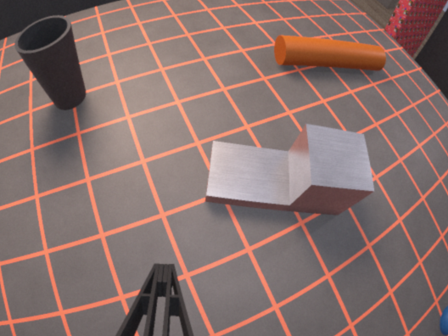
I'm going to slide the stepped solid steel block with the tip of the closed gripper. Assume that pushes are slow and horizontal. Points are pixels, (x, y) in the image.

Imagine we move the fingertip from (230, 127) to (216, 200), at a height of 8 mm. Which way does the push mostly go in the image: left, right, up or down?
down

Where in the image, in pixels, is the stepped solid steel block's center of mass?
(306, 174)

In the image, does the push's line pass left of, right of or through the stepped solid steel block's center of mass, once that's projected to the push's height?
Left of it

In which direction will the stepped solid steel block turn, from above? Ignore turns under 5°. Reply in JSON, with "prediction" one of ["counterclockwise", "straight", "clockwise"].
{"prediction": "counterclockwise"}
